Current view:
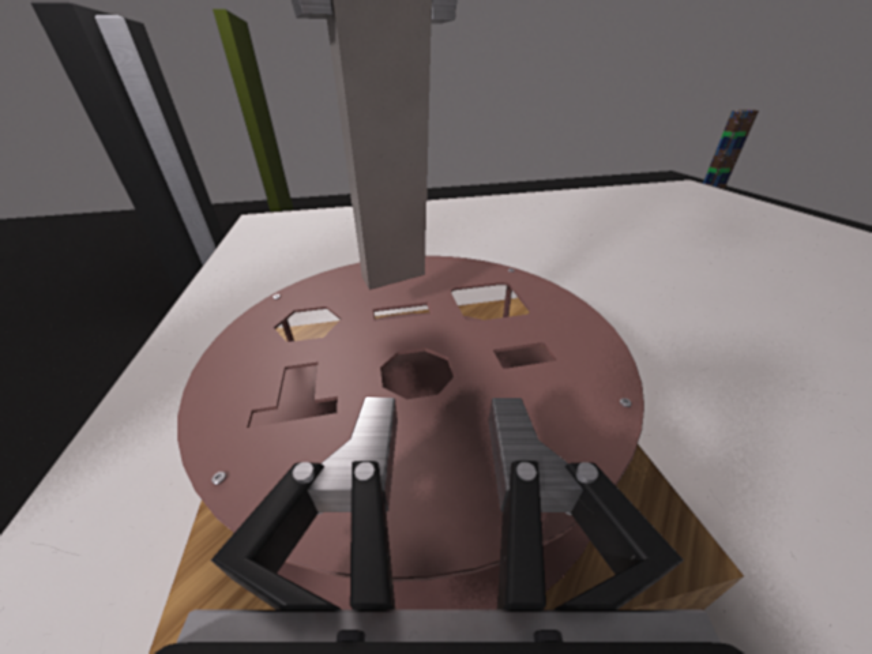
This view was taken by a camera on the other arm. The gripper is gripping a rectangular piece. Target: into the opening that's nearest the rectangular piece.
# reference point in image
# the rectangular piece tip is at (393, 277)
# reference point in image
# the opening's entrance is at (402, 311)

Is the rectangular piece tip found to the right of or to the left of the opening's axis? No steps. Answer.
left

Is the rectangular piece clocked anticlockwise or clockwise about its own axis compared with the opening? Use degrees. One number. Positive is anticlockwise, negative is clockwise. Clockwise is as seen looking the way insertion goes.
15

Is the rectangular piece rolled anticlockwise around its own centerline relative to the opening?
yes

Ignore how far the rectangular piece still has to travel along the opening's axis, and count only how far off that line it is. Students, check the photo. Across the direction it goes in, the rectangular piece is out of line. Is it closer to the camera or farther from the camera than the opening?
Closer

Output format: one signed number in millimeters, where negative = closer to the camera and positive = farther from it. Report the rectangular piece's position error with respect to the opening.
-4

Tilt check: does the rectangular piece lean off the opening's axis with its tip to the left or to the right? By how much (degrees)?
left, 2 degrees

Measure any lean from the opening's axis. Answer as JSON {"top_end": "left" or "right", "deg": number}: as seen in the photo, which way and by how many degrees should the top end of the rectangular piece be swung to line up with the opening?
{"top_end": "left", "deg": 2}

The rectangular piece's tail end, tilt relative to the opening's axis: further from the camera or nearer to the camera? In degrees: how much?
nearer, 11 degrees
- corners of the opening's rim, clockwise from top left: (373, 309), (427, 302), (430, 313), (375, 320)
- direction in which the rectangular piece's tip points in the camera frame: [-0.04, 0.69, 0.72]
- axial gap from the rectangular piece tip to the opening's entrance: 26 mm
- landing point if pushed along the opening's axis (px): (397, 315)
